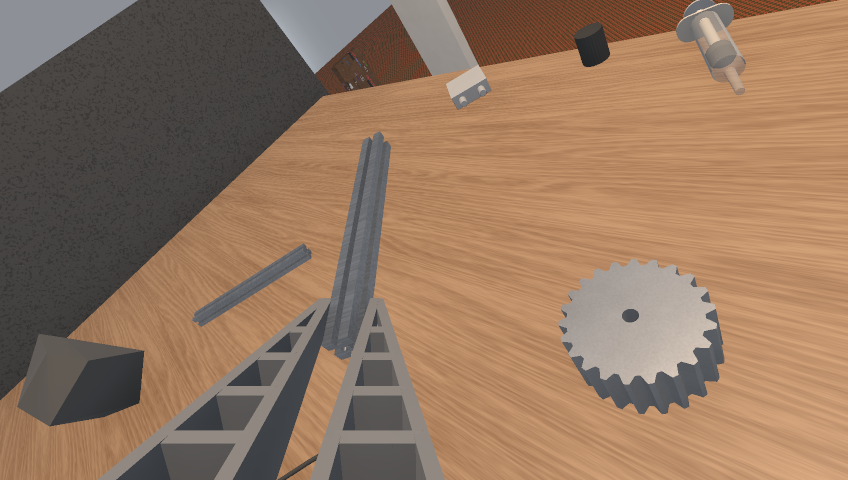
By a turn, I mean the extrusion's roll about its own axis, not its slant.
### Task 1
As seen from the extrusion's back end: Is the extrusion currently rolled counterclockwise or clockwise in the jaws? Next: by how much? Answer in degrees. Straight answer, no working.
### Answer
30° counterclockwise
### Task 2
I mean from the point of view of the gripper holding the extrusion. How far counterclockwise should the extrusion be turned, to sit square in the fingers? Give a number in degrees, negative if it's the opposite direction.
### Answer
-30
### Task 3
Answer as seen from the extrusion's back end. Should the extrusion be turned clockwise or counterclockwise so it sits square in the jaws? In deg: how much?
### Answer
30° clockwise
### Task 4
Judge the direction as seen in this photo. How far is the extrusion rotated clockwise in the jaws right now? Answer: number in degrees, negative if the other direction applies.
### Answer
-30
